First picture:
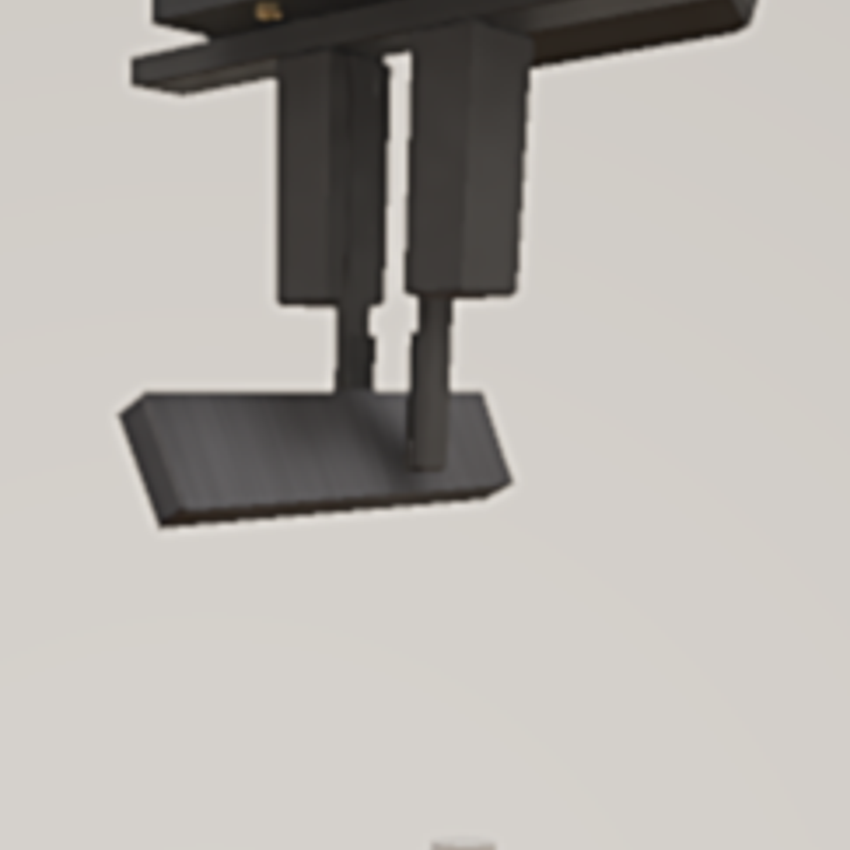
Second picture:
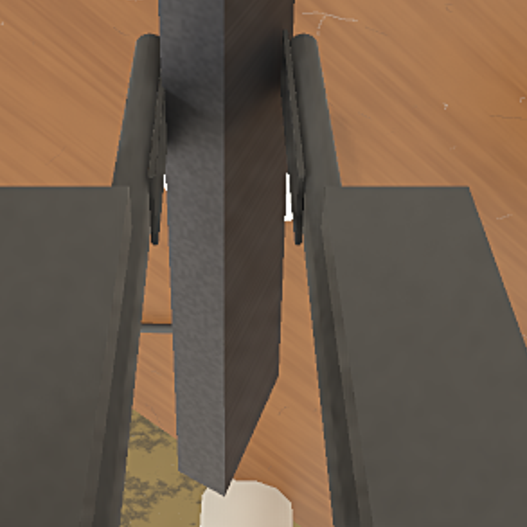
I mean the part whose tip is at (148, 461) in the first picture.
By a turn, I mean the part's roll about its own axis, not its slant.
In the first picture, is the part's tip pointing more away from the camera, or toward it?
Toward
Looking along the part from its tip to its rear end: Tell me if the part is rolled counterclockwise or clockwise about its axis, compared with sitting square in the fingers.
Counterclockwise
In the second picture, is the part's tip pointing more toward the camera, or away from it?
Away
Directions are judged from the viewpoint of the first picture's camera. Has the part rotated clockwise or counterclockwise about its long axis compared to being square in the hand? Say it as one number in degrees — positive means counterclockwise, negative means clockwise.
27
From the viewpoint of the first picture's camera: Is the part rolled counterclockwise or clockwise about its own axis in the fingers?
Counterclockwise
